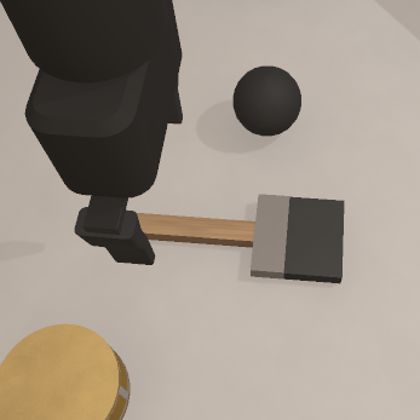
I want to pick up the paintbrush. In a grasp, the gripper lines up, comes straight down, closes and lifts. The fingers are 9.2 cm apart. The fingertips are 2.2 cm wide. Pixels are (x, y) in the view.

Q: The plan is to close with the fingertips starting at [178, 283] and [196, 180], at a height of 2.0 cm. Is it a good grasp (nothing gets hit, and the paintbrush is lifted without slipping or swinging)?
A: No.
